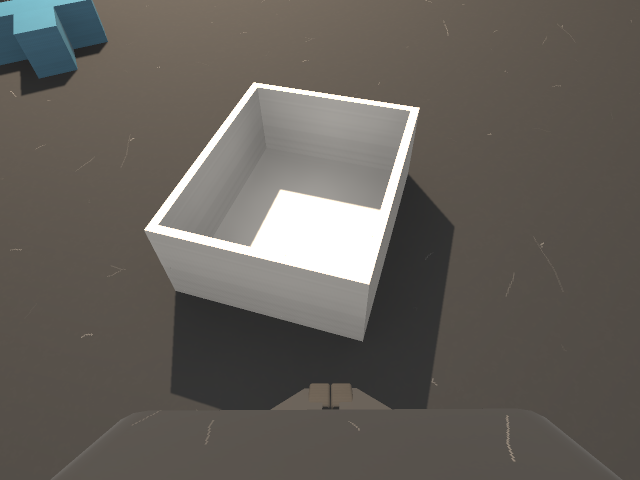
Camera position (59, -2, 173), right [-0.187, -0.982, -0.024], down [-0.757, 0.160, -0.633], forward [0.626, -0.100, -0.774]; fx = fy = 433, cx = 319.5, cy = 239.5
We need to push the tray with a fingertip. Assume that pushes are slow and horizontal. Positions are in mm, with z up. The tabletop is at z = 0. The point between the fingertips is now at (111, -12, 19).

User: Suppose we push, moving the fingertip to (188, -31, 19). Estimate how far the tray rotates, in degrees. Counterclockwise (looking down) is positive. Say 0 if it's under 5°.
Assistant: 17

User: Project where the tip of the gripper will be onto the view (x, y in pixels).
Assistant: (338, 231)

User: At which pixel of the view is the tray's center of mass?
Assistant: (302, 204)

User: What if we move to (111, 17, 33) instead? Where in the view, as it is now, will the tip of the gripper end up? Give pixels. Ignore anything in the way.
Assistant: (242, 403)

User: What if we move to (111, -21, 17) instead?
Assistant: (355, 397)
